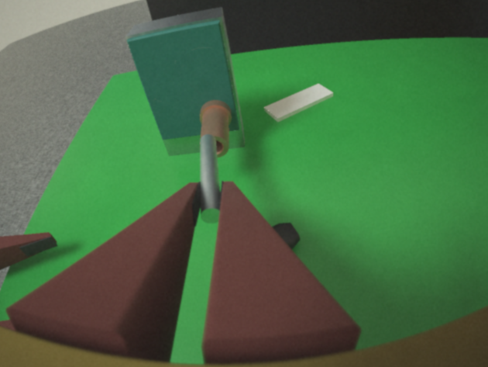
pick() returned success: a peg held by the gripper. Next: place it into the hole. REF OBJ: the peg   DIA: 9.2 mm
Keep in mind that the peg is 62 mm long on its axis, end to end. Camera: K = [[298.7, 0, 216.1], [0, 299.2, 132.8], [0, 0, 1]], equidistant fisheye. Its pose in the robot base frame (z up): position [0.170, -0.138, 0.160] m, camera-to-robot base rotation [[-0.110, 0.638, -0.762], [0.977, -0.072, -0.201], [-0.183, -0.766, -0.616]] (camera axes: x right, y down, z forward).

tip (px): [208, 140]
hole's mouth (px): [214, 147]
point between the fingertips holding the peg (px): [211, 191]
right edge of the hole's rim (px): [222, 147]
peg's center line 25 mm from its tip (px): [209, 165]
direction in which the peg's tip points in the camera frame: [-0.05, -0.49, 0.87]
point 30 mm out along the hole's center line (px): [212, 184]
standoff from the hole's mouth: 3.3 mm
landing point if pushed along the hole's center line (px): [208, 137]

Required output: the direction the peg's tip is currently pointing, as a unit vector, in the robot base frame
[-0.97, -0.18, -0.15]

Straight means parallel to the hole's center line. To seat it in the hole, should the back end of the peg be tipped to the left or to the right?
left

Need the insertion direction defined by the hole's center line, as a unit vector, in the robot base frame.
[-1.00, -0.09, 0.00]

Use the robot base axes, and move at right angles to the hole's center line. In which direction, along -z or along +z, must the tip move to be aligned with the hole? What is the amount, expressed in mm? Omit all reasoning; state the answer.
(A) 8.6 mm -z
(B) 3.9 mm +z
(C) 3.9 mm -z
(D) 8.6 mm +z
A

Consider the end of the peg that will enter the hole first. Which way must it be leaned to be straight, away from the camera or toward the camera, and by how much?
Toward the camera, 9.6°

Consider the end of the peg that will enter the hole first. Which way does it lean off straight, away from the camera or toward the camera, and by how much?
Away from the camera, 9.6°

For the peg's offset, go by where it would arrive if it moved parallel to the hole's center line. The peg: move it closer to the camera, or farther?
Farther

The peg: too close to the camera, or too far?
Too close
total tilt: 10.3°
